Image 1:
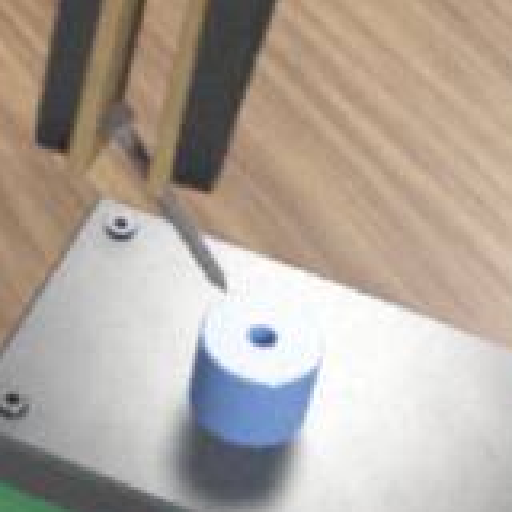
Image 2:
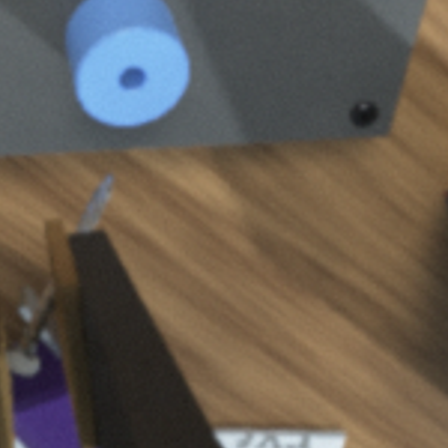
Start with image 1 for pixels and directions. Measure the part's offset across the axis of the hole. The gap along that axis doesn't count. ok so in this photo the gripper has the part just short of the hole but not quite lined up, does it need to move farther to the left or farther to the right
farther to the right
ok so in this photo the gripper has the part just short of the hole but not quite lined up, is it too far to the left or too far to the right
too far to the left
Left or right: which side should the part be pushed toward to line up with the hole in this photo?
right
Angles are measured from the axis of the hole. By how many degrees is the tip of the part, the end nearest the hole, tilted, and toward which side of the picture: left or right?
30° to the right
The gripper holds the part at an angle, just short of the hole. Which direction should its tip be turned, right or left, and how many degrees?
Left, 30 degrees
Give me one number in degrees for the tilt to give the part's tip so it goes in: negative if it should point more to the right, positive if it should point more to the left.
+30°
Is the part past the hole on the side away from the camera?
No
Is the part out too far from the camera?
No
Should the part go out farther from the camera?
Yes
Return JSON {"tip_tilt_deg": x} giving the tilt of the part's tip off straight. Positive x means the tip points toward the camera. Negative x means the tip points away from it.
{"tip_tilt_deg": -9}
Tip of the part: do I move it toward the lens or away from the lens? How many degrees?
Toward the lens, 9°
